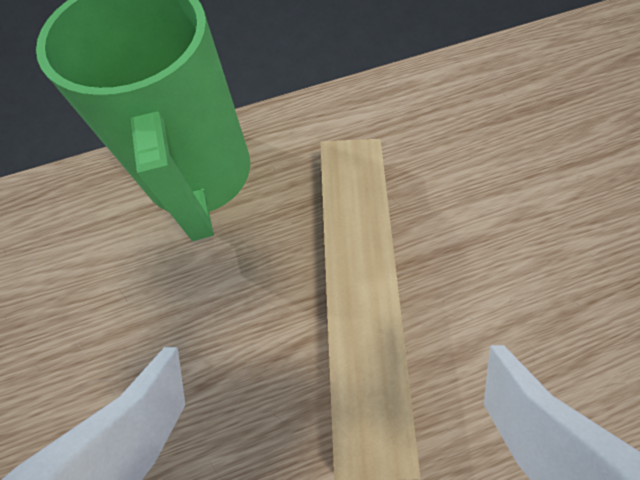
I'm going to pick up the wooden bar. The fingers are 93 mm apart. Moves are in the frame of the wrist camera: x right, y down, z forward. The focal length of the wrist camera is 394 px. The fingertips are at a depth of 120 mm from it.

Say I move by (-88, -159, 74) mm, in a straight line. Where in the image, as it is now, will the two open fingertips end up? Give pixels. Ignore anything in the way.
(56, 5) and (243, 0)

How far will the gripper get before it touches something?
About 108 mm
